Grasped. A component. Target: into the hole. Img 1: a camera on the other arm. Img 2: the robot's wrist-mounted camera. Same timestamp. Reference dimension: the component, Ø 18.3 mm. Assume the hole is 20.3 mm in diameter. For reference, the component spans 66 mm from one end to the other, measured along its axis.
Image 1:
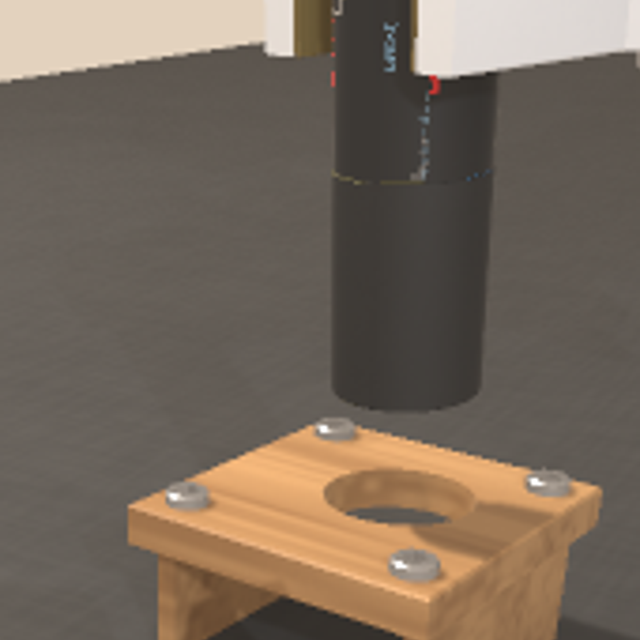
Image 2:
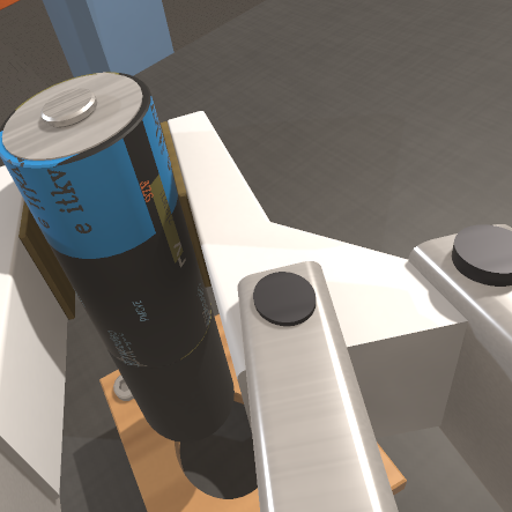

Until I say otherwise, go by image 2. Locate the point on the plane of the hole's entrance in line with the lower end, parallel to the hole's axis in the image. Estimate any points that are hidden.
(200,423)
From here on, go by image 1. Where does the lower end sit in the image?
(405,388)
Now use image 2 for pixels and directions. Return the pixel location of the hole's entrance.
(222,440)
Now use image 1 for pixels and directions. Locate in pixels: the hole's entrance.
(399,496)
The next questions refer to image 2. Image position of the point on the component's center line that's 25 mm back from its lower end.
(155,317)
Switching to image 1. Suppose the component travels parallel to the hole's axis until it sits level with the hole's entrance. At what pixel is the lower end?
(395,511)
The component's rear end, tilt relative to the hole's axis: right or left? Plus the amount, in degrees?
3° left
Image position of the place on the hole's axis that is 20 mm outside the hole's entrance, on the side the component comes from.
(412,346)
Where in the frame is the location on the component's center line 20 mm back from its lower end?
(411,221)
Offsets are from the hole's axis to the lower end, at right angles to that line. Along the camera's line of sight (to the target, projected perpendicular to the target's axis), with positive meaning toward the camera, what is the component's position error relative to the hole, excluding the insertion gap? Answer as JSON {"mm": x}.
{"mm": 5.6}
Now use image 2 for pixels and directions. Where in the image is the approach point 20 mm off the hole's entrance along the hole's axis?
(207,401)
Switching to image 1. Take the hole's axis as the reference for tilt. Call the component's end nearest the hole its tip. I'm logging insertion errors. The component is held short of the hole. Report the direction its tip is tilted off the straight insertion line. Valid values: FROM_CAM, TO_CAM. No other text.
FROM_CAM
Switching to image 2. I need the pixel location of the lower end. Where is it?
(186,391)
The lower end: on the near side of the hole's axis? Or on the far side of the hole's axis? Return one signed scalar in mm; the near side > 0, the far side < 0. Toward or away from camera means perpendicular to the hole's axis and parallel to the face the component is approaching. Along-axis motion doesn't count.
-4.8
